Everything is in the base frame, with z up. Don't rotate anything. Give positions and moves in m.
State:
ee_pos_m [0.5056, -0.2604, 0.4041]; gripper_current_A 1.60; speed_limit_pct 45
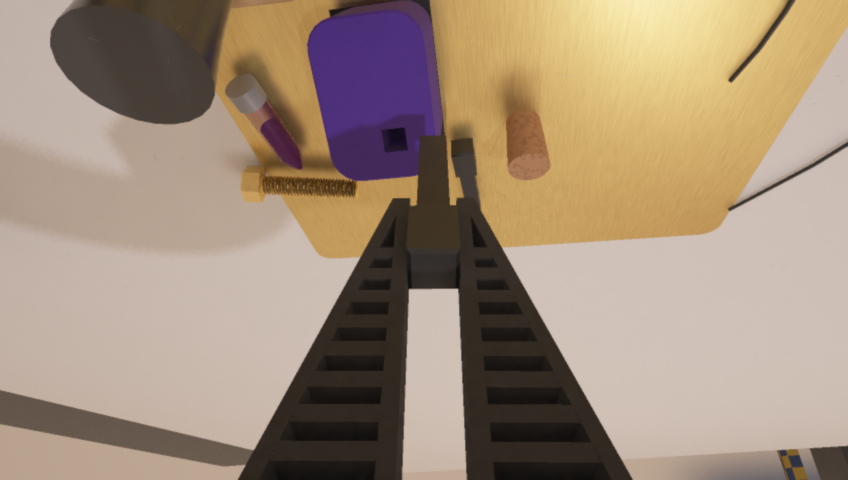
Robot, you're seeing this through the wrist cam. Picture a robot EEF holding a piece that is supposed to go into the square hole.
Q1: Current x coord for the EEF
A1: 0.5056
